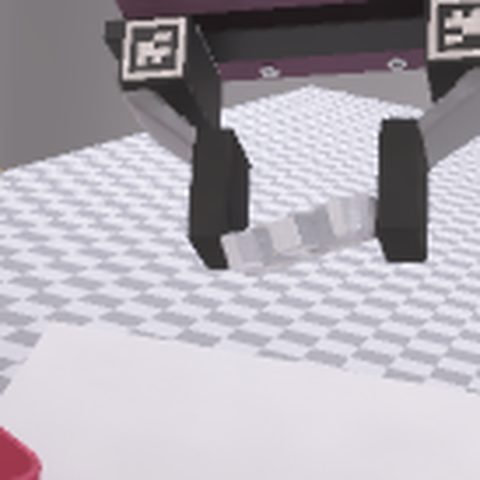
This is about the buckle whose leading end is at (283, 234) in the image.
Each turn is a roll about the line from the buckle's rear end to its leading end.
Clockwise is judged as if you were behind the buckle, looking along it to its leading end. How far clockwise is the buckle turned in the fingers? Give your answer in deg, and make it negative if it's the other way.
15
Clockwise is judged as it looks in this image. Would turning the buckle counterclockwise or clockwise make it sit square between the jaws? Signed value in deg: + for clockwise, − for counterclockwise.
15
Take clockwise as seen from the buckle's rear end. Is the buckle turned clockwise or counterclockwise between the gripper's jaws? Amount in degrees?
clockwise, 15°
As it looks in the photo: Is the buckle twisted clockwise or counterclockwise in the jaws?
counterclockwise
